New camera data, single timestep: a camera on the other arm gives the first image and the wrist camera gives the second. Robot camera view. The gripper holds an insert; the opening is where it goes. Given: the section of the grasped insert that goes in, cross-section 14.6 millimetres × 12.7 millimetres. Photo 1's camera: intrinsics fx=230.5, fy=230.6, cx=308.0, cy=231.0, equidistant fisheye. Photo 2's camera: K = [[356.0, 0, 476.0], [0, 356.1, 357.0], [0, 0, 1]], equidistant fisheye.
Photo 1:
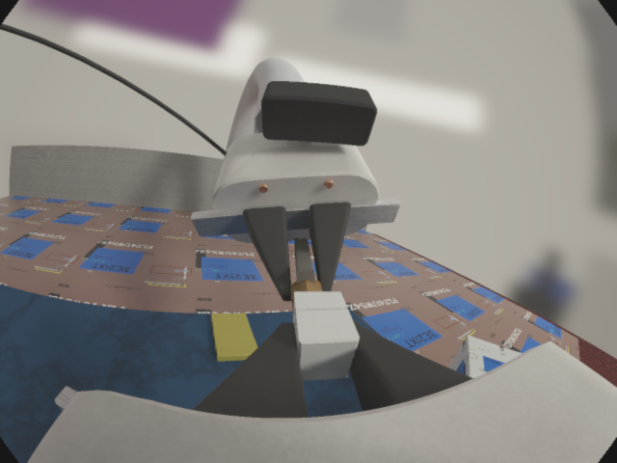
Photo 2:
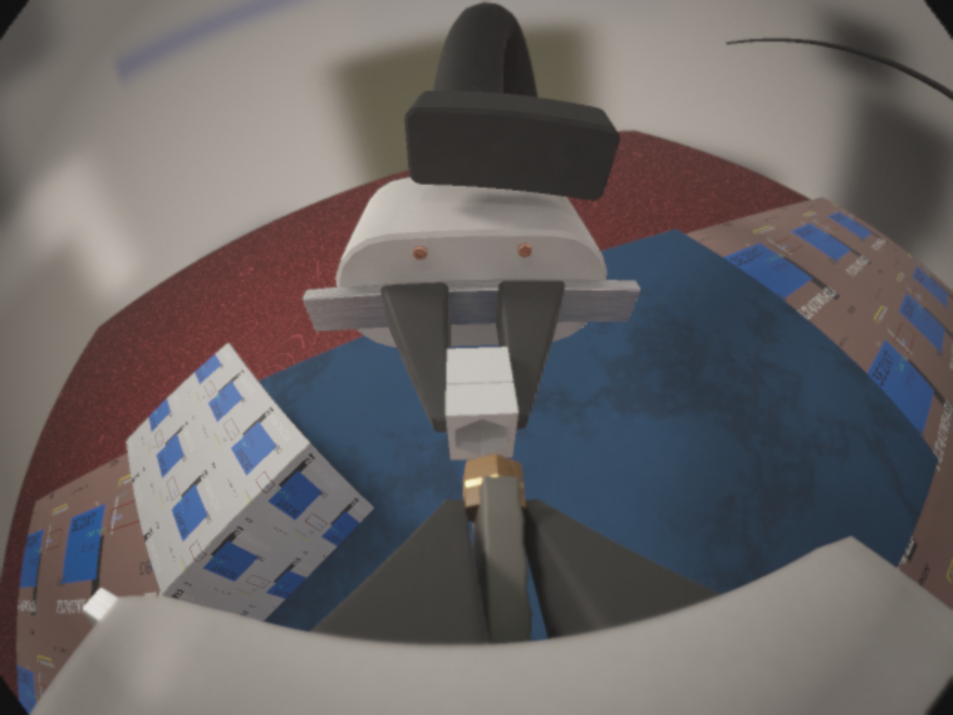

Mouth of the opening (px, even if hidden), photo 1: [315, 312]
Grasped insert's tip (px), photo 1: [308, 305]
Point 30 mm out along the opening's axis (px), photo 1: [307, 273]
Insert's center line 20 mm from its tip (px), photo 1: [304, 280]
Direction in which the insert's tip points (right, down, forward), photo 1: [0.07, 0.31, -0.95]
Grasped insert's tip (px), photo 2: [491, 469]
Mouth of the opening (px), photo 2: [481, 438]
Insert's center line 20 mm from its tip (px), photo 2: [495, 549]
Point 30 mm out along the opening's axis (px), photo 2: [489, 557]
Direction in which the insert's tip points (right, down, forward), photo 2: [-0.02, -0.65, 0.76]
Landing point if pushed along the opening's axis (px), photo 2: [489, 443]
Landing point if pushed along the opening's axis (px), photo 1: [310, 317]

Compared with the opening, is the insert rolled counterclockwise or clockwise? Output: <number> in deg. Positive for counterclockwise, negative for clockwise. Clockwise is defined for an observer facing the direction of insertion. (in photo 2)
-6.4

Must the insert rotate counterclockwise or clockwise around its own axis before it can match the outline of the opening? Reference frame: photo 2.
Counterclockwise

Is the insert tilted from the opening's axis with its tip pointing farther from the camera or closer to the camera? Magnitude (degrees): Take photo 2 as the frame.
0.2 deg farther

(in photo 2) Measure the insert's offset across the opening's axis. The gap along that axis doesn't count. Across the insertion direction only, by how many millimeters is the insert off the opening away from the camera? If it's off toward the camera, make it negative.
+2.5 mm

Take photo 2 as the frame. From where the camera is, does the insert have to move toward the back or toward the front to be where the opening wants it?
front

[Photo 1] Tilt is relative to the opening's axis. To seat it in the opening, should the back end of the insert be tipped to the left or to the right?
left

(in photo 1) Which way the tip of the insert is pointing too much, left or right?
It points too much to the left.
